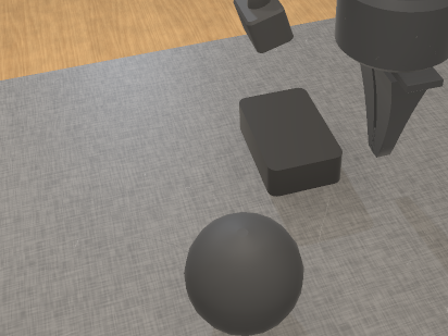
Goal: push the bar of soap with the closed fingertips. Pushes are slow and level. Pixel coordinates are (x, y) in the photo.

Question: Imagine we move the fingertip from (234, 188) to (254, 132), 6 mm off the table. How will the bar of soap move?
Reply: It slides, and turns clockwise by about 15° (seen from above).
